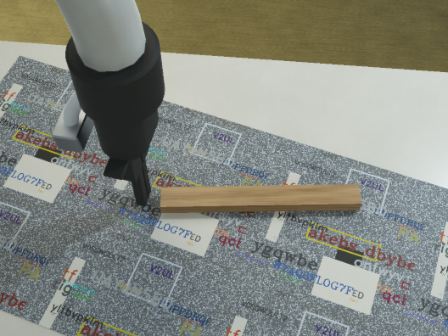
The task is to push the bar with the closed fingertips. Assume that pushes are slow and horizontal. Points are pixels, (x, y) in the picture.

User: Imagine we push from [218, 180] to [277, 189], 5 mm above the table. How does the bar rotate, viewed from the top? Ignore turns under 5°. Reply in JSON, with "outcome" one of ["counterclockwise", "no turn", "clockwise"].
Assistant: {"outcome": "no turn"}
